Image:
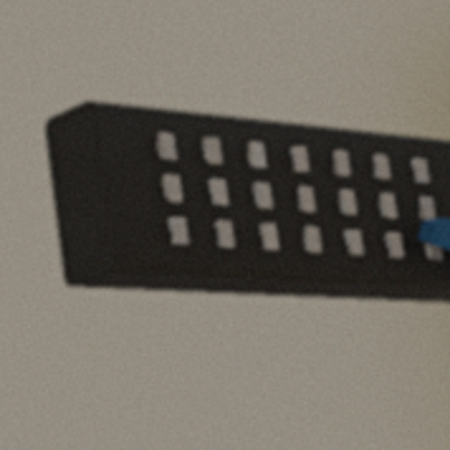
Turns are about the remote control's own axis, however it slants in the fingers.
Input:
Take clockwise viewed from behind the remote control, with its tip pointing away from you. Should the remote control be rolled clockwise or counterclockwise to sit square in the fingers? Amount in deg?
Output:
Counterclockwise, 29.5°
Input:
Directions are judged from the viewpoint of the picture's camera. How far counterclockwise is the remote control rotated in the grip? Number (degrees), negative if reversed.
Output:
+29.5
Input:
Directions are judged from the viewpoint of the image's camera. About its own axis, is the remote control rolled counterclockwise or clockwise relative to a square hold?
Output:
Counterclockwise
